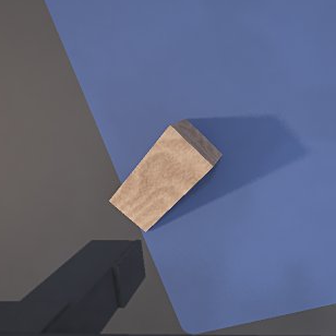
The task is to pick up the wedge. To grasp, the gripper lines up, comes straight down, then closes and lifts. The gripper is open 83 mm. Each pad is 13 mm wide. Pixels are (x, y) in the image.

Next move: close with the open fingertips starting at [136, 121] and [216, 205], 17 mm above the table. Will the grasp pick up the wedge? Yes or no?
Yes
